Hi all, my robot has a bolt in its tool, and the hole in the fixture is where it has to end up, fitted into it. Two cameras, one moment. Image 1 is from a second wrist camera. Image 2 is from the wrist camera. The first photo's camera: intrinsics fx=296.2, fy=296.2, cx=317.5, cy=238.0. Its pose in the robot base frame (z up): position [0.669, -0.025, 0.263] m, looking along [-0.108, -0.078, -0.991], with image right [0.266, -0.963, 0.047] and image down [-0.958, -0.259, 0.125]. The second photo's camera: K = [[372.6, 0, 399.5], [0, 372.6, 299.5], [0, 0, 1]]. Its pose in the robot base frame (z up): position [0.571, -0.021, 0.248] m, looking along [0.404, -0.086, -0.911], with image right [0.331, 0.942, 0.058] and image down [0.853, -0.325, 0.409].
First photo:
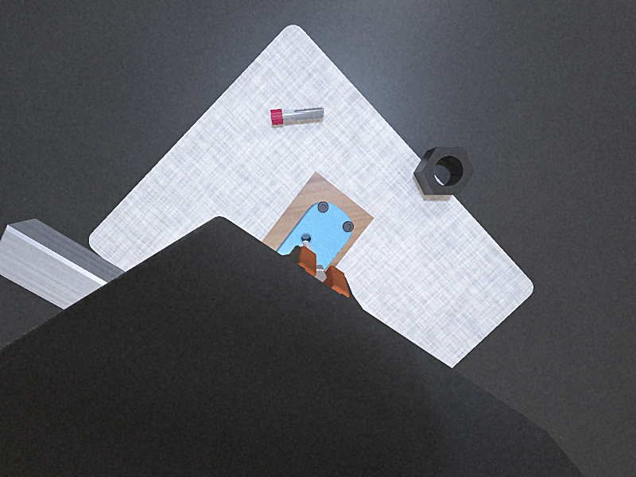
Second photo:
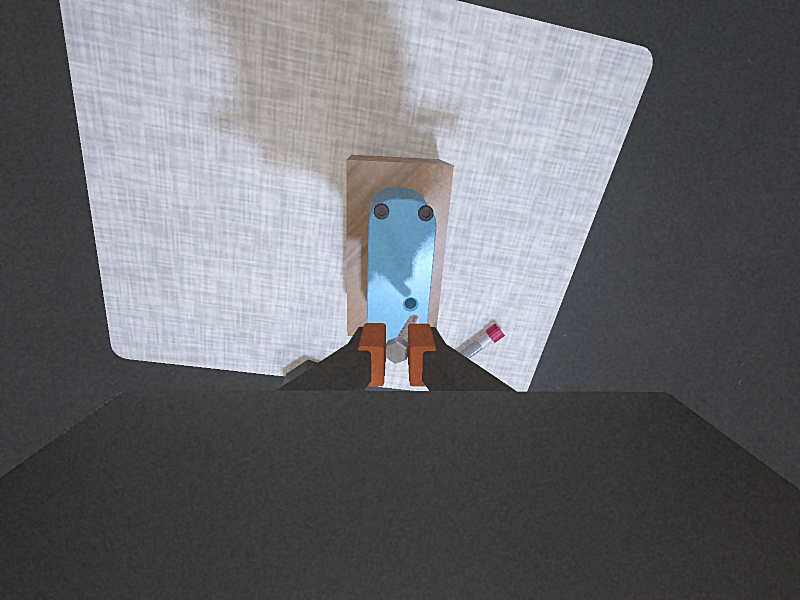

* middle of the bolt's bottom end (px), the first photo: (305, 244)
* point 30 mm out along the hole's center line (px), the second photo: (416, 334)
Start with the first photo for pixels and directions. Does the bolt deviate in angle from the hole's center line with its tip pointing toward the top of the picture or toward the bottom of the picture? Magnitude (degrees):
16 deg up
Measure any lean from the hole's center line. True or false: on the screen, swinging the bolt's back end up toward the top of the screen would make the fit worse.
False
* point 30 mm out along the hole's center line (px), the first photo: (306, 246)
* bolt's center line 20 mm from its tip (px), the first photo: (311, 260)
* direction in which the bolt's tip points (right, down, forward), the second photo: [0.22, -0.27, 0.94]
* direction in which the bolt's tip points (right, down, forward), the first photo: [-0.19, -0.38, 0.90]
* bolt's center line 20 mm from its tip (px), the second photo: (404, 336)
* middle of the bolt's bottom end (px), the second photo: (414, 319)
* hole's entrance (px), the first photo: (306, 238)
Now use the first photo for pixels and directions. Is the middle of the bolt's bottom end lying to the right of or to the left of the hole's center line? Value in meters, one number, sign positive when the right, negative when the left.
-0.001
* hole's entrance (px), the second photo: (410, 304)
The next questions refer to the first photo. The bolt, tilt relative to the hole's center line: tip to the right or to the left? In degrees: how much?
8 deg left
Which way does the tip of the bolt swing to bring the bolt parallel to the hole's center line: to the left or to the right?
right
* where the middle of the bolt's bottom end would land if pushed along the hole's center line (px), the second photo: (410, 302)
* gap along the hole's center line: 0.018 m
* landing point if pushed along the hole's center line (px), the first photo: (305, 240)
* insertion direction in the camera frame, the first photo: [-0.05, -0.12, 0.99]
